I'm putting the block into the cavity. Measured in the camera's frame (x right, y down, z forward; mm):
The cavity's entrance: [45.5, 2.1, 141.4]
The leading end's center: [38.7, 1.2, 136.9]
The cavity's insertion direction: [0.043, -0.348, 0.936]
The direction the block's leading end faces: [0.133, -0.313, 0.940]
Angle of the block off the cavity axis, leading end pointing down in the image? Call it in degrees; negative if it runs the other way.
2
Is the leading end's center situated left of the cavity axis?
Yes
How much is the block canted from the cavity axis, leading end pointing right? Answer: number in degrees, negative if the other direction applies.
5
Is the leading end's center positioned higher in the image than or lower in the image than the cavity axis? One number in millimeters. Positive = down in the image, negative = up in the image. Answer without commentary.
-2.4
